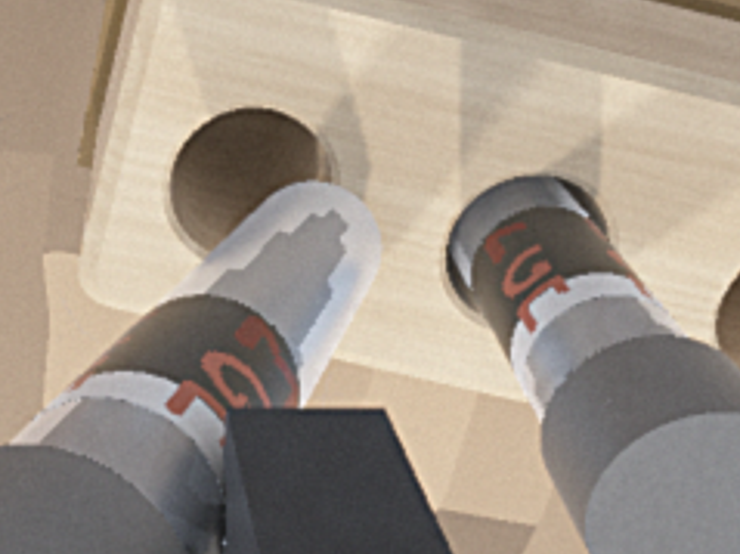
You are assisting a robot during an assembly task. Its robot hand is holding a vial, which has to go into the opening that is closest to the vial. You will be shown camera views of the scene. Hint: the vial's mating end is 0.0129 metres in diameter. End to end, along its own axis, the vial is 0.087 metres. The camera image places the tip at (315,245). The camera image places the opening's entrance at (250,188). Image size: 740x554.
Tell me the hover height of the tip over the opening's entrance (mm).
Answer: 3 mm

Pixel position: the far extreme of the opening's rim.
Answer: (269,262)

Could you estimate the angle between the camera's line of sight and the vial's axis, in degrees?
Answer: 16°

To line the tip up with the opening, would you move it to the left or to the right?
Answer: left

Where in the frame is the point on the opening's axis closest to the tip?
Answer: (252,198)

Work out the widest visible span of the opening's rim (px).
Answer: 164 px

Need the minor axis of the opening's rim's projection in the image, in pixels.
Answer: 154 px

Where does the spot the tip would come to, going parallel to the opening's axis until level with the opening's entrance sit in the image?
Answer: (312,235)

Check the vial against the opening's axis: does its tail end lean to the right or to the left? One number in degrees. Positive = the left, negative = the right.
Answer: 13

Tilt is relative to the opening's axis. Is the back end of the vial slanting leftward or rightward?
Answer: It slants leftward.

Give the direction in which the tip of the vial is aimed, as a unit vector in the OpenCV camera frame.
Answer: [0.33, -0.30, 0.90]

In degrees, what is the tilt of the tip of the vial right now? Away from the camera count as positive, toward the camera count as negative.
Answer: +11°

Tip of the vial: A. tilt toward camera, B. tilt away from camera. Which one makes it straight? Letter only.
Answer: A

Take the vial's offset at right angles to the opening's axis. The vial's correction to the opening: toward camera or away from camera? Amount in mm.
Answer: Toward camera, 6 mm.

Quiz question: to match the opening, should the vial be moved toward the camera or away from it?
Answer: Toward it

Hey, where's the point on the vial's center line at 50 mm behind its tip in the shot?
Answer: (180,418)
